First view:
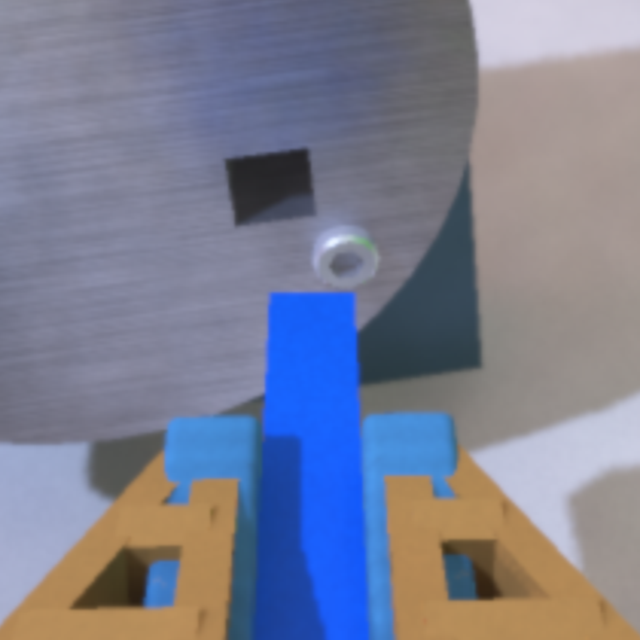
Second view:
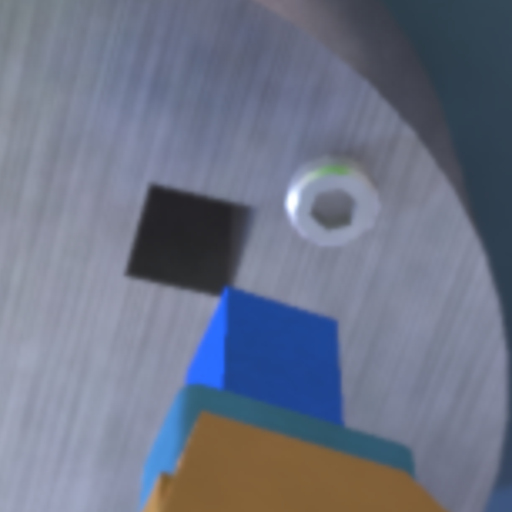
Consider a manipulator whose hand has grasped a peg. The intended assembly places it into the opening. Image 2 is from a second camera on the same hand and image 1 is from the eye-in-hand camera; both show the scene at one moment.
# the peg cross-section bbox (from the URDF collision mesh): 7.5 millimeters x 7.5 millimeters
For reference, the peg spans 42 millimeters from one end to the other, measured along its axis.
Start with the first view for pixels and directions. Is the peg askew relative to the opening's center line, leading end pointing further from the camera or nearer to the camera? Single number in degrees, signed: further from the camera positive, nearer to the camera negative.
0
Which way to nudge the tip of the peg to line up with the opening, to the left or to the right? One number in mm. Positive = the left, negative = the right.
2.6
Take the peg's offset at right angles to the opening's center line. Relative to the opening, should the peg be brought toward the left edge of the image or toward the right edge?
It should be brought toward the left edge.
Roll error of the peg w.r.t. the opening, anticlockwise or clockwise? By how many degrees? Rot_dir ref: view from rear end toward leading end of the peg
Clockwise, 6°
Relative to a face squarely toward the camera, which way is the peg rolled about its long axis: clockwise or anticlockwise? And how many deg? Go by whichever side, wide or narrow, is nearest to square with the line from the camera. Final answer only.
0°
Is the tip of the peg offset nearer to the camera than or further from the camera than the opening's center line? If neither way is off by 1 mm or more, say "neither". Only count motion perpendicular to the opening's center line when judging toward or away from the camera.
Further
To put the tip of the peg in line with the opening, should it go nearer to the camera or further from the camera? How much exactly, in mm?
Nearer, 4.5 mm
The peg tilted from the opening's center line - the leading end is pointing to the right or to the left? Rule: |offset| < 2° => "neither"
Right
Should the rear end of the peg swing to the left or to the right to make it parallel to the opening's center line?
Right
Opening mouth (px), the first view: (271, 187)
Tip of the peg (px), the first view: (311, 325)
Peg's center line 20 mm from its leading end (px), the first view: (311, 512)
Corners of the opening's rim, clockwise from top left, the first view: (224, 158), (308, 147), (316, 215), (234, 226)
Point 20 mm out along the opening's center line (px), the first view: (281, 330)
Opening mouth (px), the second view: (190, 242)
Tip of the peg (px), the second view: (261, 346)
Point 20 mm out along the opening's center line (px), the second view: (180, 411)
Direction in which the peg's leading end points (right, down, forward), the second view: [0.00, -0.48, 0.88]
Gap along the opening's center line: 14.9 mm
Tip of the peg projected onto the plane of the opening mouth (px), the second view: (258, 227)
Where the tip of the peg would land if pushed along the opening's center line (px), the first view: (300, 221)
